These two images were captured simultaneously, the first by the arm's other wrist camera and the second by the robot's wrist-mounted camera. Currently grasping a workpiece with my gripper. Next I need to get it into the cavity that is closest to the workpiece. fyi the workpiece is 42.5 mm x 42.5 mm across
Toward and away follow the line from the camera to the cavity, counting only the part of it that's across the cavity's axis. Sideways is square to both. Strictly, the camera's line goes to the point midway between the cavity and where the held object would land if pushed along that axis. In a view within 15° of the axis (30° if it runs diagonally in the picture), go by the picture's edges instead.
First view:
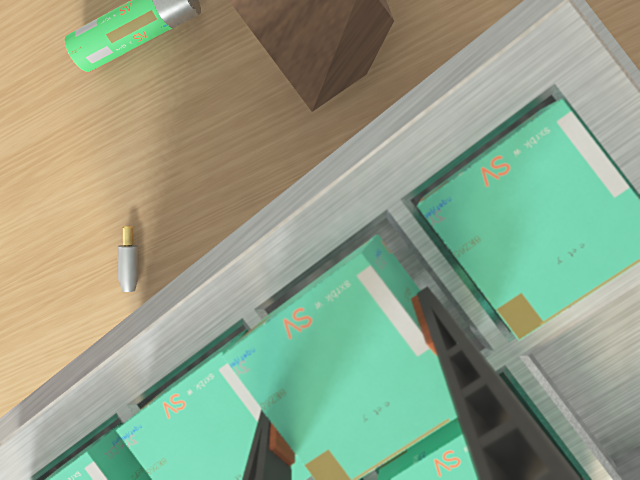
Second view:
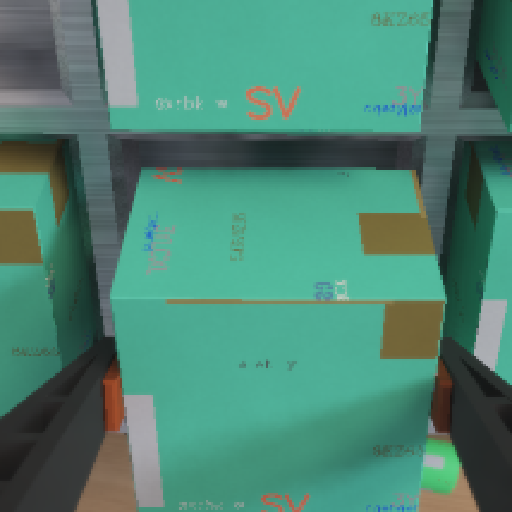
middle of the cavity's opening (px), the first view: [370, 329]
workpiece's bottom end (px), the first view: [363, 337]
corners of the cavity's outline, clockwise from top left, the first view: [262, 310], [385, 218], [485, 350], [355, 435]

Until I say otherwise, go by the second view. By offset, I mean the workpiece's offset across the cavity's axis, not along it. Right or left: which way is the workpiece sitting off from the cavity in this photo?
right

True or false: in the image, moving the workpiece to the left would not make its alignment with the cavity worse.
True
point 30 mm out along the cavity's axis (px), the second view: [265, 381]
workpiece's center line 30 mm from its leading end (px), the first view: [347, 372]
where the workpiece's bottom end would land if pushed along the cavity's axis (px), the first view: [365, 333]
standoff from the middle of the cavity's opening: 4 mm
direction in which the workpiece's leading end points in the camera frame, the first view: [0.20, -0.13, 0.97]
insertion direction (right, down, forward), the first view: [0.20, -0.13, 0.97]
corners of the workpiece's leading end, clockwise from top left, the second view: [142, 167], [415, 168], [394, 376], [161, 375]
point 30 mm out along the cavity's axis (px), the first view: [355, 362]
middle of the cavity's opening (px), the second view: [267, 267]
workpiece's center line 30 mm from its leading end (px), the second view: [277, 399]
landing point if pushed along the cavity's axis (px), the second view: [278, 267]
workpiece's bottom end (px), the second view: [278, 280]
